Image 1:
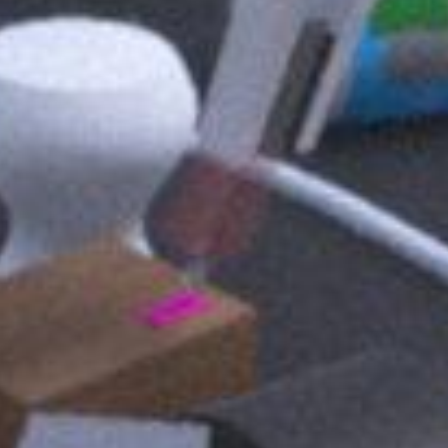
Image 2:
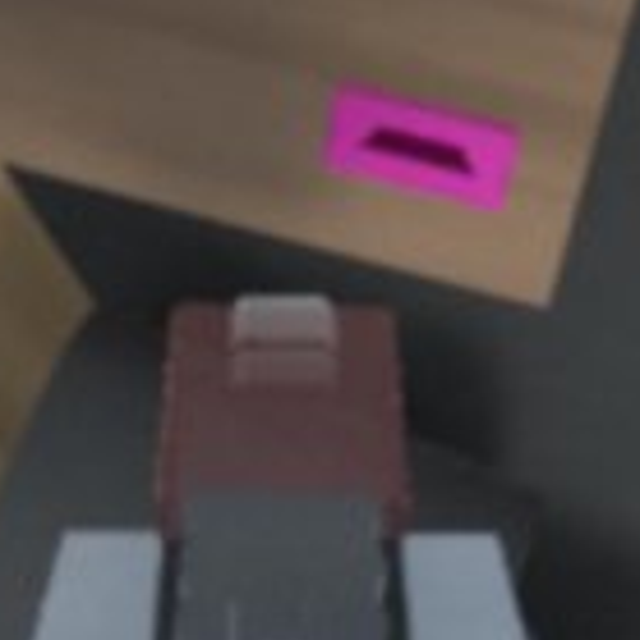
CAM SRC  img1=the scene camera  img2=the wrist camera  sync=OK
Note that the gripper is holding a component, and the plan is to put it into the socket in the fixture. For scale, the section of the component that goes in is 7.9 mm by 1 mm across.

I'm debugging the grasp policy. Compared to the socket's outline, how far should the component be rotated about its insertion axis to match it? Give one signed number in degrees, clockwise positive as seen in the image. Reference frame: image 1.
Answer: 10°
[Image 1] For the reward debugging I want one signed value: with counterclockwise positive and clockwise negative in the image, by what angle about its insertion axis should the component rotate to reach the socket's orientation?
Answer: -10°
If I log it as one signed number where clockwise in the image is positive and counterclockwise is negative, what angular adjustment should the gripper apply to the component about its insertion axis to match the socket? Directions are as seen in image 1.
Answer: 10°
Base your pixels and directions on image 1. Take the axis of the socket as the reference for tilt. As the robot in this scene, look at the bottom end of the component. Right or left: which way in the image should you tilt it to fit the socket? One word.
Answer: right
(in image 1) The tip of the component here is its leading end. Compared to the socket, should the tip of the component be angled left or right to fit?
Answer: Right.
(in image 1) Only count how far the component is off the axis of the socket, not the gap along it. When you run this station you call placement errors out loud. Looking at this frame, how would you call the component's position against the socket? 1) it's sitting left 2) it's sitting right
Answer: 2
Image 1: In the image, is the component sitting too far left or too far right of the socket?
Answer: Right
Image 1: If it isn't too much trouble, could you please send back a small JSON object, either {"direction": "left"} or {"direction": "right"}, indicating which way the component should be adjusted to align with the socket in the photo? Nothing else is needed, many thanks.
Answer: {"direction": "left"}
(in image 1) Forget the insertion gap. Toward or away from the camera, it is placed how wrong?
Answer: Too much toward the camera
